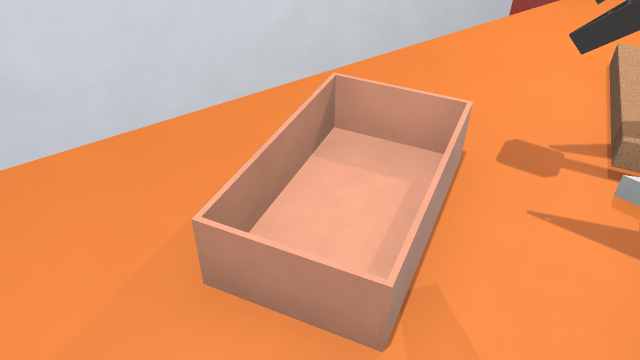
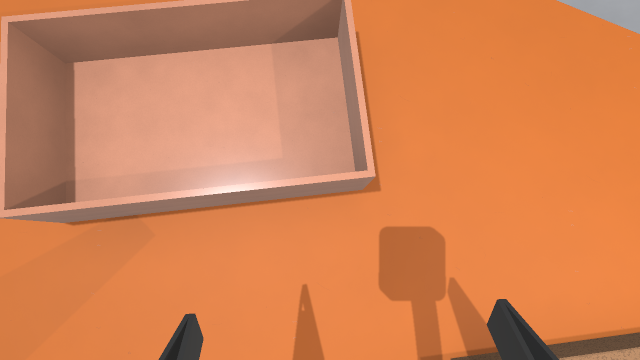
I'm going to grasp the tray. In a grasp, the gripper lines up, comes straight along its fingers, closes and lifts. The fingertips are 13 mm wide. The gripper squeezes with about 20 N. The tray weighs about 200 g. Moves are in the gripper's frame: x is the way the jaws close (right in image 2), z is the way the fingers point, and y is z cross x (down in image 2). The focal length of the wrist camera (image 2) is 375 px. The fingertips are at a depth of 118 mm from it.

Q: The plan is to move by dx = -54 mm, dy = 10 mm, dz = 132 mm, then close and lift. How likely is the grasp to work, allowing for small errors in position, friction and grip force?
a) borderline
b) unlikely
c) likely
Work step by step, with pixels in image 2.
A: Open fingertips: [160, 144] and [312, 139]
Their height above the table: 45 mm
Way in: clear.
Between the pads: nothing. They close 4 mm to the side of it.
Answer: b

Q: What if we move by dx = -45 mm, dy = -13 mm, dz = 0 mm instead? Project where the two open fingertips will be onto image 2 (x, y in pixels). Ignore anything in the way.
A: [33, 307] and [352, 293]
